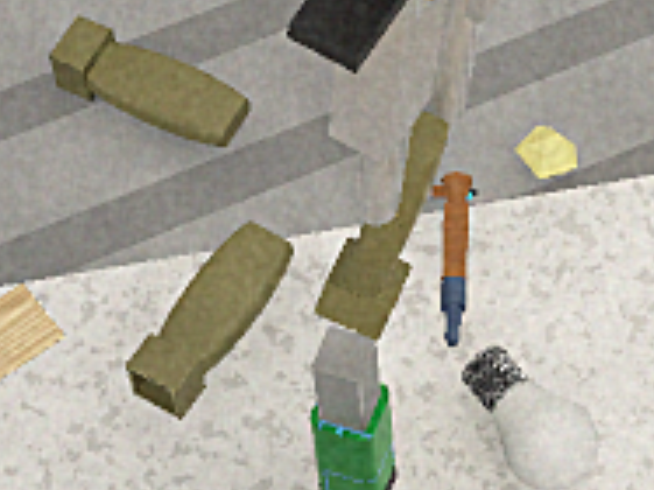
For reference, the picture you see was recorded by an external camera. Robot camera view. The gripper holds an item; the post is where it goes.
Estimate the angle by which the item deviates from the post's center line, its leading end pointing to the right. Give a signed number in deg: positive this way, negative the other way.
-19.1
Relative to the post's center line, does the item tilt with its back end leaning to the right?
yes
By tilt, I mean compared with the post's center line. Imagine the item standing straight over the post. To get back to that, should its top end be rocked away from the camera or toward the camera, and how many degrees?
Toward the camera, 11.0 degrees.
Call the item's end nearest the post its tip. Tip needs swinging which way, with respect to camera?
Away from the camera.
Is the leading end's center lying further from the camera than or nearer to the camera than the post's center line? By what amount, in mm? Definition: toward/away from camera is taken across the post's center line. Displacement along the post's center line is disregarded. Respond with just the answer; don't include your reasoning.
3 mm further
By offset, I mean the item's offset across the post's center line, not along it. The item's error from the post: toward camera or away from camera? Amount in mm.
Away from camera, 3 mm.
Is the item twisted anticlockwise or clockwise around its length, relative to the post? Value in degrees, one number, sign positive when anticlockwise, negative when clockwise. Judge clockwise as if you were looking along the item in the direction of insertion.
0.2
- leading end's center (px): (356, 305)
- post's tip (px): (344, 353)
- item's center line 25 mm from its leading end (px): (381, 244)
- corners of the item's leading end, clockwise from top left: (335, 268), (399, 296), (378, 343), (312, 313)
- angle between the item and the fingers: 18.8 deg
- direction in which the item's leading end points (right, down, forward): [-0.28, 0.66, 0.70]
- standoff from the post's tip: 21 mm
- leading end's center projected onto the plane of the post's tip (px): (359, 341)
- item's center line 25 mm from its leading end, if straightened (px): (351, 258)
